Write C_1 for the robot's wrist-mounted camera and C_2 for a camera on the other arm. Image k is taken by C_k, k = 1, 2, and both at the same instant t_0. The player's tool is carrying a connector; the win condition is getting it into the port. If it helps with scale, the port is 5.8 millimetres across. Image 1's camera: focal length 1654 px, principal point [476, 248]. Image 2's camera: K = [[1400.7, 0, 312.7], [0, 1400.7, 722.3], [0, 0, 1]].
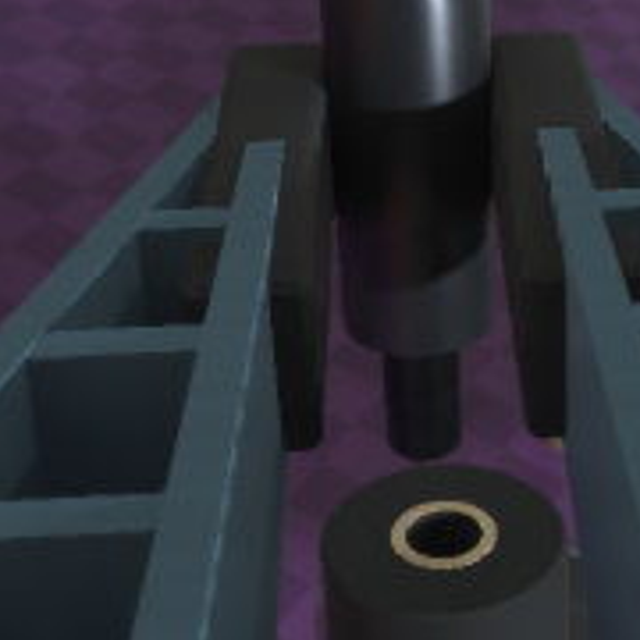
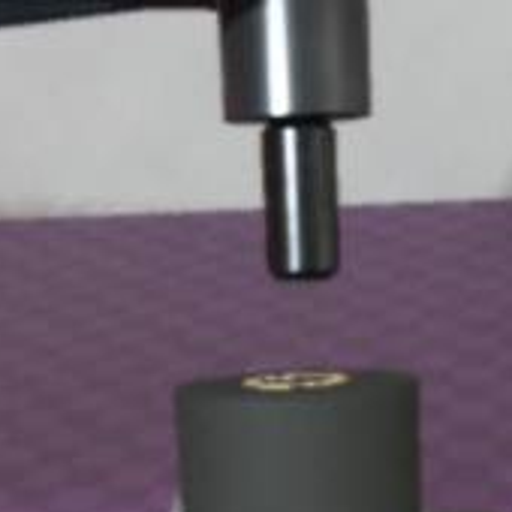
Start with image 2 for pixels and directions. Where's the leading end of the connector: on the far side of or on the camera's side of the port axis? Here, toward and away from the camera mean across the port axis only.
far side
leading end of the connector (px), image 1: [425, 446]
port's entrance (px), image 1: [443, 534]
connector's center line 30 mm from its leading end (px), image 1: [407, 60]
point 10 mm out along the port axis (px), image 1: [439, 422]
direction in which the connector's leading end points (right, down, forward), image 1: [0.02, 0.88, 0.47]
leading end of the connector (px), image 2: [304, 280]
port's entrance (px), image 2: [296, 380]
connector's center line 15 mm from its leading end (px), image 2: [295, 57]
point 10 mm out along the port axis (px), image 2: [289, 238]
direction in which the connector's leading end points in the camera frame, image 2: [0.04, 0.94, 0.33]
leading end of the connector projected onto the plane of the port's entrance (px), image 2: [308, 378]
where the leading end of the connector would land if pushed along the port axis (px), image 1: [428, 523]
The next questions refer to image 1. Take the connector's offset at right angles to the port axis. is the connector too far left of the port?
yes
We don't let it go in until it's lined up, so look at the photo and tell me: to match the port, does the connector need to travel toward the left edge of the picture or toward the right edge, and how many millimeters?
Toward the right edge, 1.1 mm
